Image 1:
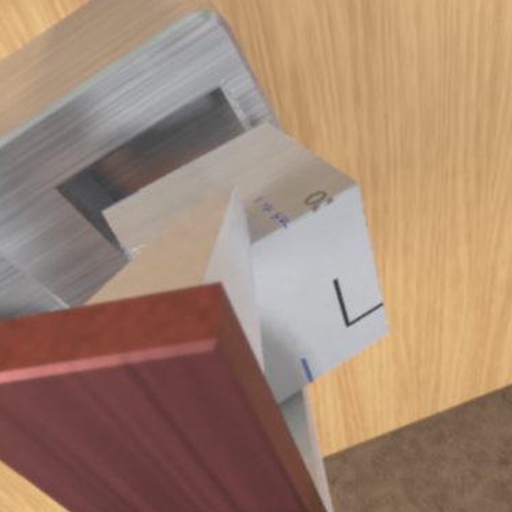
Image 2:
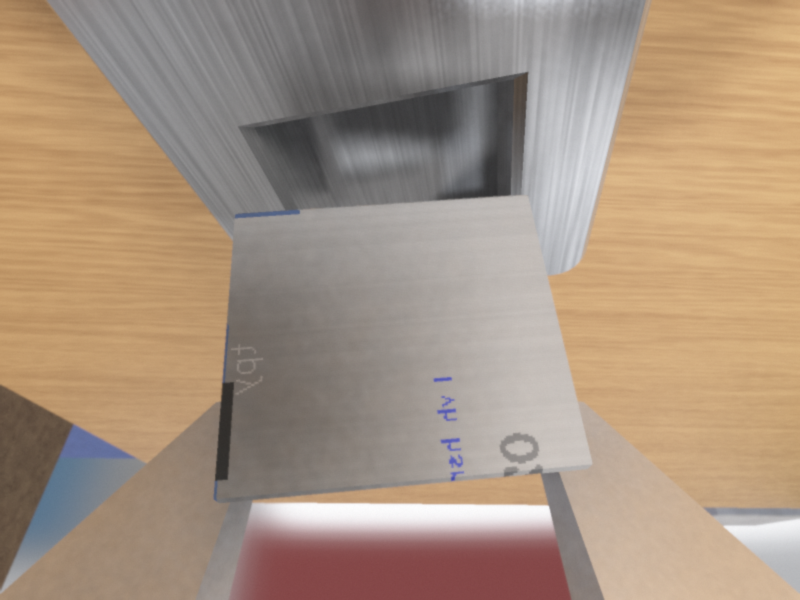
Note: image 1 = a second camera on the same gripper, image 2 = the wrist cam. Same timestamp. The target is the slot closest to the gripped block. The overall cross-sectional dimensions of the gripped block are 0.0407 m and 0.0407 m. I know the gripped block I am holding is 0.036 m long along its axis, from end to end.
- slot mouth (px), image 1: (189, 202)
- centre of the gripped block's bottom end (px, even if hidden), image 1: (216, 235)
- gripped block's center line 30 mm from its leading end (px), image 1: (275, 302)
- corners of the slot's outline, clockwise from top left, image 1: (65, 188), (221, 89), (294, 213), (165, 290)
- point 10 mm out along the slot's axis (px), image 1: (198, 225)
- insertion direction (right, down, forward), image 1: [-0.29, -0.66, 0.69]
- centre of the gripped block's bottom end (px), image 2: (386, 267)
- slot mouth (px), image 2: (402, 208)
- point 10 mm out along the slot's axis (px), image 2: (402, 247)
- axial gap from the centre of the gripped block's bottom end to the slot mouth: 12.2 mm
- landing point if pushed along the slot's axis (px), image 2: (387, 220)
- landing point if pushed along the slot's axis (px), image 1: (205, 206)
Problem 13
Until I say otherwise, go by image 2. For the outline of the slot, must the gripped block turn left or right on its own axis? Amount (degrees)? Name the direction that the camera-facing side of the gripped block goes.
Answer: left, 11°
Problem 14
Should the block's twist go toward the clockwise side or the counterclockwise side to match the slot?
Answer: counterclockwise
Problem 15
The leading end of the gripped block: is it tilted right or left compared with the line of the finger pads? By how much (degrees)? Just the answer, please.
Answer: left, 5°
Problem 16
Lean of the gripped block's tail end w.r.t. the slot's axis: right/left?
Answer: right
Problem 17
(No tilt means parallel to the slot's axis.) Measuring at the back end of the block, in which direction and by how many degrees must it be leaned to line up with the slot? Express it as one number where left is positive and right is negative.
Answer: +5°
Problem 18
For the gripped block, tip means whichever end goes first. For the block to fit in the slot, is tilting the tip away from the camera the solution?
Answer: Yes
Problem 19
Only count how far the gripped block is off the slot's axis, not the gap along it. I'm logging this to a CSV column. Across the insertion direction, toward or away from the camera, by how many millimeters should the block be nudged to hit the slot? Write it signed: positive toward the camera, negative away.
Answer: 3.1
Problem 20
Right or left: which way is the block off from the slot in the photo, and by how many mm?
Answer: Left, 3.0 mm
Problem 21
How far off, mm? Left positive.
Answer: 3.0 mm
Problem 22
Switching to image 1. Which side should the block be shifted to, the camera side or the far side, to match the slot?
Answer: The camera side, 2.9 mm.
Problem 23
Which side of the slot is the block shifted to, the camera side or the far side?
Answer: The far side, 2.9 mm.
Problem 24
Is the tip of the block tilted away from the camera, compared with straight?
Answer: Yes
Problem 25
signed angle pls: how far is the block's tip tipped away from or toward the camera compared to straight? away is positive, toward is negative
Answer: +5°
